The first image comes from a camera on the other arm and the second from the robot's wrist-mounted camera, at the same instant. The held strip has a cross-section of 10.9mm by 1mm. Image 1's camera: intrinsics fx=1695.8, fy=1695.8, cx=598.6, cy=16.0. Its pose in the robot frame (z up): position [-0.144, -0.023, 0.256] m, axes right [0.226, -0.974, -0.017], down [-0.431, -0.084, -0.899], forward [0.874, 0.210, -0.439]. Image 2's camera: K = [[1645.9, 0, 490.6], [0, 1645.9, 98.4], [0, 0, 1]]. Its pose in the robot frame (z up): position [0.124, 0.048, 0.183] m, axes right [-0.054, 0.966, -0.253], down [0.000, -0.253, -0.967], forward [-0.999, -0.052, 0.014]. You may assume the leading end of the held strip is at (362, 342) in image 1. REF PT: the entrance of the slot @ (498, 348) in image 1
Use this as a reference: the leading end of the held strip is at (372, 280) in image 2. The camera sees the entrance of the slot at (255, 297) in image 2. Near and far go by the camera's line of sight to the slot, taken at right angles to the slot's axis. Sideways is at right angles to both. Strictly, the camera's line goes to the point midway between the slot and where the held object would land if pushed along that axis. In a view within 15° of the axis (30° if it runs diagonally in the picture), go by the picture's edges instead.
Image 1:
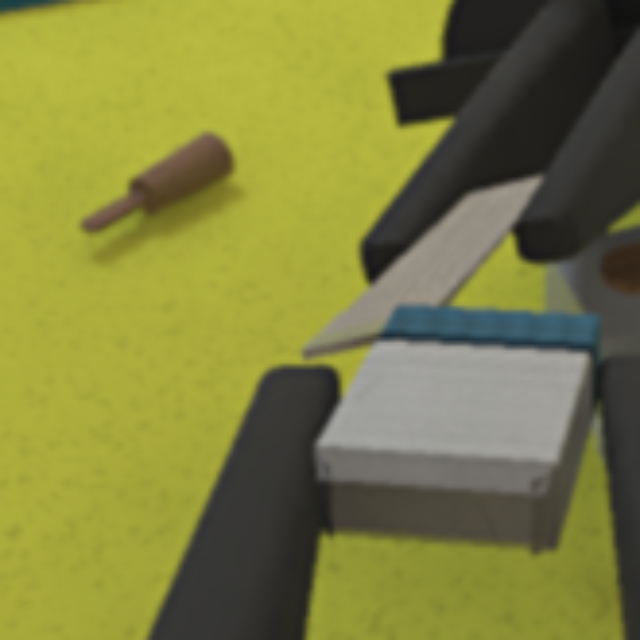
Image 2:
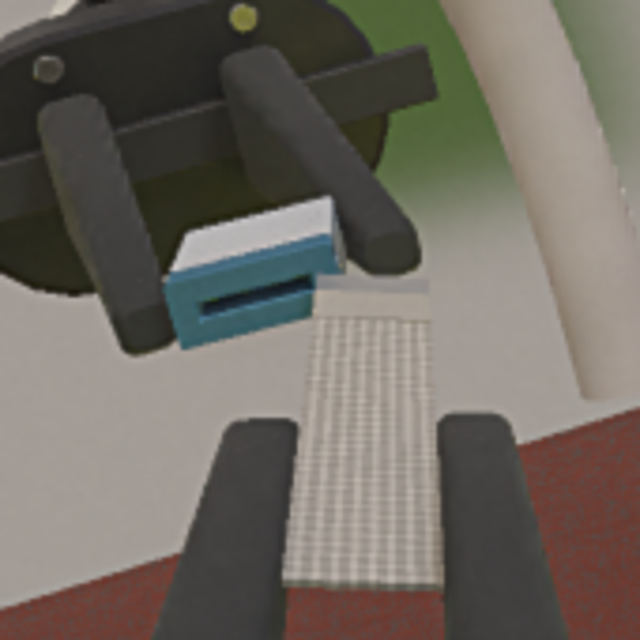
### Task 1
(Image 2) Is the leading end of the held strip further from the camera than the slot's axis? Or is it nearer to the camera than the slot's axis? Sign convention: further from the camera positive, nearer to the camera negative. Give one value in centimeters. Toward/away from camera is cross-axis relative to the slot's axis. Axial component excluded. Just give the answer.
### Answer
-0.3
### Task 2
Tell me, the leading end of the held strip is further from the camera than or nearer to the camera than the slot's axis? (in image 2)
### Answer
Nearer
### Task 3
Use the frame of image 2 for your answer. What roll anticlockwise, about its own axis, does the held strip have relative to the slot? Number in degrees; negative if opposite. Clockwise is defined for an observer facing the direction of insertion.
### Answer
-17
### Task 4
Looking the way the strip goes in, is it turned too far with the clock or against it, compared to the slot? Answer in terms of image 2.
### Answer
With it
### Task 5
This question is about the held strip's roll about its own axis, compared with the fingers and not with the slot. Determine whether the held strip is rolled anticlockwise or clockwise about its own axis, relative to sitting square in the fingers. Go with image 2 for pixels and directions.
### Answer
Clockwise
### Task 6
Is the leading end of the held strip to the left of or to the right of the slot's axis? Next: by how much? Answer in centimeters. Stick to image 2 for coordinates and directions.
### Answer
Right, 1.1 cm
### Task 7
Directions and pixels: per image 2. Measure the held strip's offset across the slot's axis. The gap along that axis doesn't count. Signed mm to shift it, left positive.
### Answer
11 mm
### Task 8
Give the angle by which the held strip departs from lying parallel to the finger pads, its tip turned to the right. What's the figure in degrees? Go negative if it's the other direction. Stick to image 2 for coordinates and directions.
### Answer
0
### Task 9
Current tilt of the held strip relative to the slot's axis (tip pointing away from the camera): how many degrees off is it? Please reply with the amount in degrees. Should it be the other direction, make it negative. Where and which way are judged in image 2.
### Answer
-8
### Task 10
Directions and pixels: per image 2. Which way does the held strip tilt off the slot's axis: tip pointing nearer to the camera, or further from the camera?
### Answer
Nearer
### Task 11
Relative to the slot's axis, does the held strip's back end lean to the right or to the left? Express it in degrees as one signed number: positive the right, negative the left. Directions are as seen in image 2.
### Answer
-1
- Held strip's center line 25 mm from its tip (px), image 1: (445, 256)
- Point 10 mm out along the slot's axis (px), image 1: (519, 295)
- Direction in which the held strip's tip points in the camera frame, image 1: [-0.19, 0.15, -0.97]
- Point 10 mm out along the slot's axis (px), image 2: (249, 325)
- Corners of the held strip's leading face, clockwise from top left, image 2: (317, 273), (428, 278), (428, 287), (316, 282)
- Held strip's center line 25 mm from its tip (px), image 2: (369, 395)
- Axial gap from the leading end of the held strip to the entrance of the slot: 0.2 cm
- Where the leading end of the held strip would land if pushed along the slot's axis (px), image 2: (372, 276)
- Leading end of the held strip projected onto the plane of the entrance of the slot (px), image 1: (357, 350)
